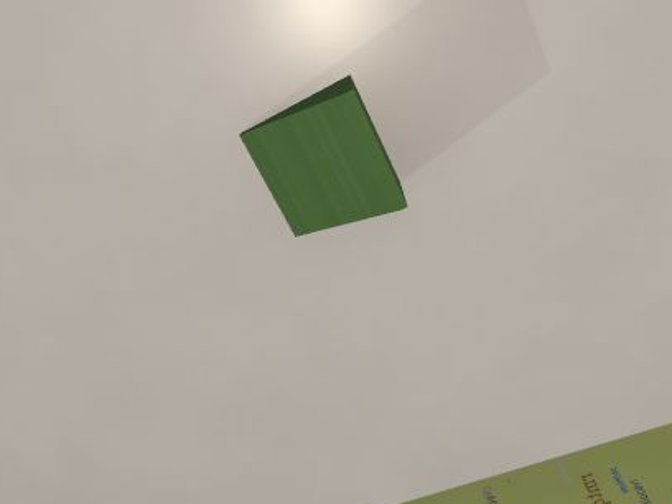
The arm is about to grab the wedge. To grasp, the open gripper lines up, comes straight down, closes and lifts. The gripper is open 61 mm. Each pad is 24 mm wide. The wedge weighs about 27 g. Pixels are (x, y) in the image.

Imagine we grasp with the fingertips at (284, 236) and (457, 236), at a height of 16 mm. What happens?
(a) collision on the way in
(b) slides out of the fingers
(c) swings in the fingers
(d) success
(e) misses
b
